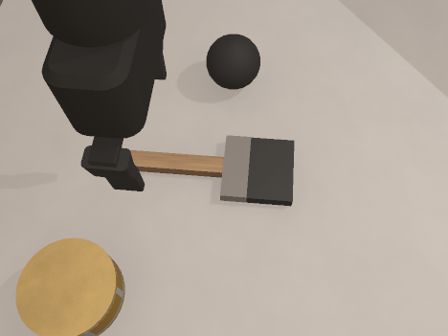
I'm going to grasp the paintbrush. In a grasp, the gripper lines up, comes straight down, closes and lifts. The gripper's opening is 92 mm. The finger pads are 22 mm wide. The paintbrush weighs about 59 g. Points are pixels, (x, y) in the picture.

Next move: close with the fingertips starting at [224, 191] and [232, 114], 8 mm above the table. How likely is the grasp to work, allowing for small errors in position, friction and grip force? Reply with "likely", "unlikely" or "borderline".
unlikely
